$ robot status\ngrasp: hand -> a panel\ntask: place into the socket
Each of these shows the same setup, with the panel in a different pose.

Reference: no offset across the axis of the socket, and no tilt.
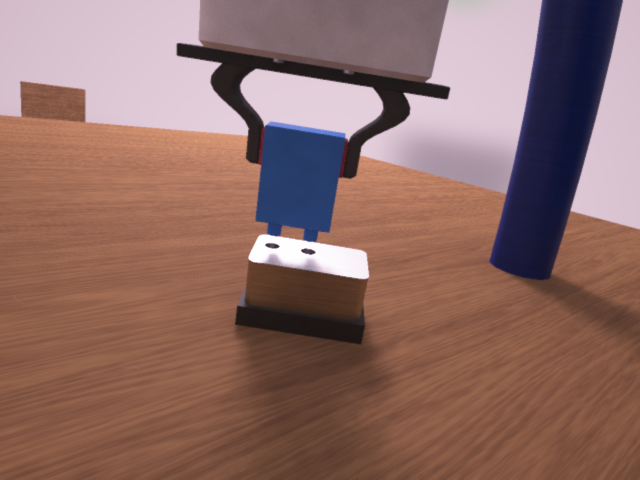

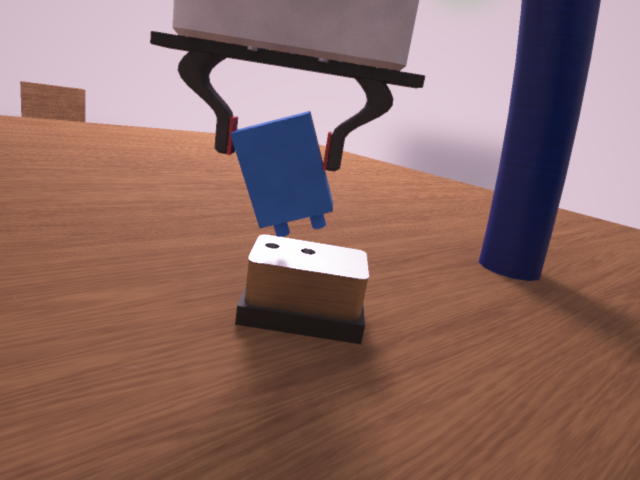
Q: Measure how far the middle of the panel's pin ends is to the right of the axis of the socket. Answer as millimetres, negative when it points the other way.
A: 5
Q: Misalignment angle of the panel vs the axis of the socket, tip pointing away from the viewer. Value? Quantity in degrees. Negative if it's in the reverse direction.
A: -2
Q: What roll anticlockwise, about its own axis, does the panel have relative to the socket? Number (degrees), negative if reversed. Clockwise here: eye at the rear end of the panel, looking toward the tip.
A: 1
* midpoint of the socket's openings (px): (290, 248)
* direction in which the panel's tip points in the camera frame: [0.24, 0.91, 0.33]

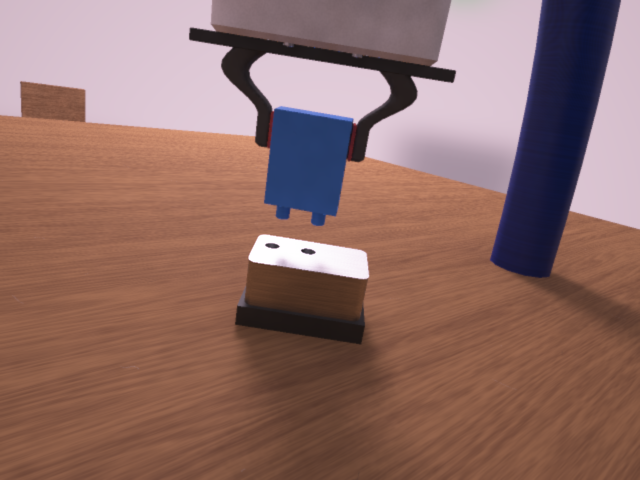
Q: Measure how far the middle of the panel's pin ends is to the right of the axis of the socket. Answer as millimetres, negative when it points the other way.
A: 3
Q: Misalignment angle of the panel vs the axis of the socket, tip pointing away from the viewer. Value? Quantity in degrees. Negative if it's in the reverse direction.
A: 0
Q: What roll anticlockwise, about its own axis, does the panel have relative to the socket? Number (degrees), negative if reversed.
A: -4
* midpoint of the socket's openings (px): (290, 248)
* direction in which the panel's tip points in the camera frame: [-0.15, 0.92, 0.37]

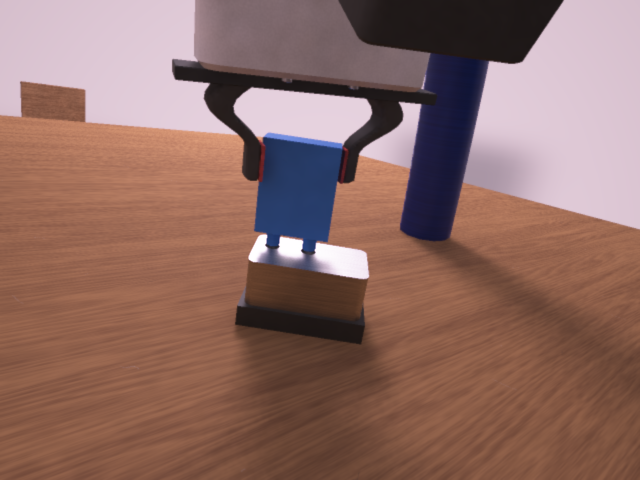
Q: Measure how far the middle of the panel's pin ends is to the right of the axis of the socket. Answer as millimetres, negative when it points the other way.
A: 0
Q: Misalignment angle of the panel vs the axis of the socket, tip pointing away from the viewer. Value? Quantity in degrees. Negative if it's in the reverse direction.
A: 0
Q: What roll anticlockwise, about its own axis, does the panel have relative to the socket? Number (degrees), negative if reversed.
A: 0
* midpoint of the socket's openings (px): (290, 248)
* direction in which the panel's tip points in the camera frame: [-0.14, 0.92, 0.37]

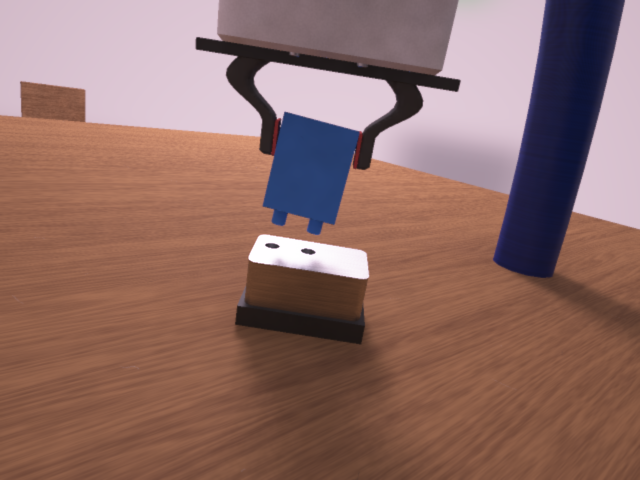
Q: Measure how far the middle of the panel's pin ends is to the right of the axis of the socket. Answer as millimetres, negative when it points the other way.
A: 2
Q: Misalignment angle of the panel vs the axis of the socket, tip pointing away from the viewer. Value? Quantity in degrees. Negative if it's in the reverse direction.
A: -8
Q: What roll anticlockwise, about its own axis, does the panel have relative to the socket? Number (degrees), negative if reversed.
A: 0
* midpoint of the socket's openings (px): (290, 248)
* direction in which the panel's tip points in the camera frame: [-0.25, 0.94, 0.23]

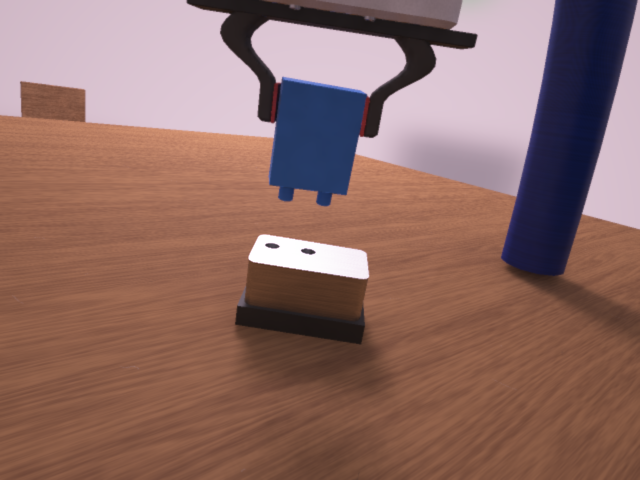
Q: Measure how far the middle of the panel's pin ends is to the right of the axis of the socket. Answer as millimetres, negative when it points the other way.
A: 4
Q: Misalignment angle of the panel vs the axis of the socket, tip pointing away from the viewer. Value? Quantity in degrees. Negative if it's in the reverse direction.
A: 2
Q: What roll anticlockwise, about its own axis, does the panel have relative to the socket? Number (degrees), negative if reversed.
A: 10
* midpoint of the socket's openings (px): (290, 248)
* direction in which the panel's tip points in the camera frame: [-0.17, 0.90, 0.39]

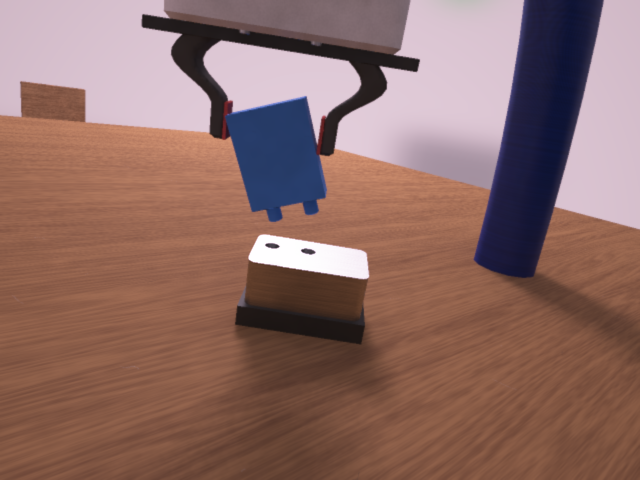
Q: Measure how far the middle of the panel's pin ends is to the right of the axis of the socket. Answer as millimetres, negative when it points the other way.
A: 0
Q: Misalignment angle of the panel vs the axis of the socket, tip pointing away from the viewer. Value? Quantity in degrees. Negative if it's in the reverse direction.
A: -1
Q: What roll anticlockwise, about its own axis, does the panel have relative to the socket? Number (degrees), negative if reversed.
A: 0
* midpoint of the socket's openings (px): (290, 248)
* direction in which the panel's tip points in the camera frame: [0.21, 0.91, 0.35]
